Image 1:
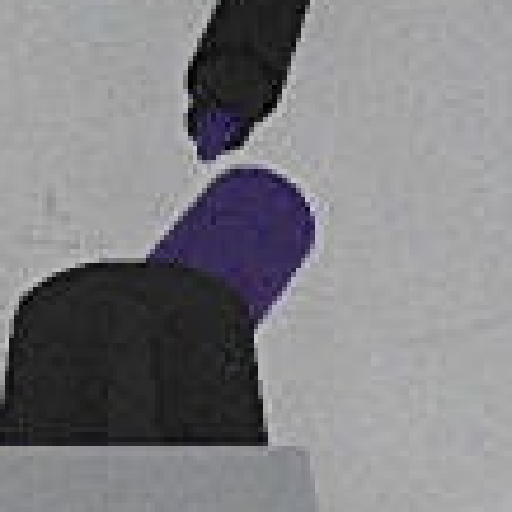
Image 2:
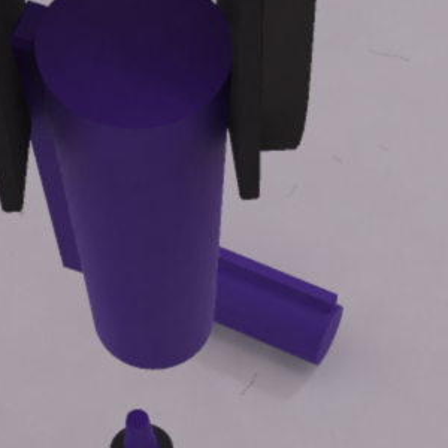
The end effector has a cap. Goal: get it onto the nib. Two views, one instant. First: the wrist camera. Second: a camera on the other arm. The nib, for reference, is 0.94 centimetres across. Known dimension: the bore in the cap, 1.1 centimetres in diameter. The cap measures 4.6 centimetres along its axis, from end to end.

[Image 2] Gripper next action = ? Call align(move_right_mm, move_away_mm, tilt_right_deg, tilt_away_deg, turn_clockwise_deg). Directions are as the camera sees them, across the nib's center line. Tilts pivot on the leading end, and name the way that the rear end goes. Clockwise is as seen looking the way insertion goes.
align(-3.4, -7.8, 0, 12, 0)
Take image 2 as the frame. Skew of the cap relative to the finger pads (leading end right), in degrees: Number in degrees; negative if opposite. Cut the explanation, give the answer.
-1
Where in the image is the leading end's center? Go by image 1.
[258, 220]
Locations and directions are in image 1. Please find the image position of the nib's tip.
[207, 152]
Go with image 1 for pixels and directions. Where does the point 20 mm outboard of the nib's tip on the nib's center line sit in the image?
[177, 229]
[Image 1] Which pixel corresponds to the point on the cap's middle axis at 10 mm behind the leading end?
[227, 259]
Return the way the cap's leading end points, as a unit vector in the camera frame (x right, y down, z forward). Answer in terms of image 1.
[0.41, -0.47, 0.78]
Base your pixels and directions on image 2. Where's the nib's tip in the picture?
[137, 418]
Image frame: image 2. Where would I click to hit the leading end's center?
[154, 315]
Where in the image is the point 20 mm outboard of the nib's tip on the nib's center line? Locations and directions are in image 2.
[124, 322]
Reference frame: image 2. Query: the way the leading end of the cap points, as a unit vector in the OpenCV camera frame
[-0.07, 0.32, 0.94]
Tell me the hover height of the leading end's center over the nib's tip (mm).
10.5
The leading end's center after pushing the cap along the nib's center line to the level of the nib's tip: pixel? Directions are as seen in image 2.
[158, 364]
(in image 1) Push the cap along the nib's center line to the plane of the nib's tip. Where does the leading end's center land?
[270, 180]
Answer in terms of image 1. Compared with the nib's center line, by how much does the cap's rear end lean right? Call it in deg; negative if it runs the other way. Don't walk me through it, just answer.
-12
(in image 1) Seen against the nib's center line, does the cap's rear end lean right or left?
Left
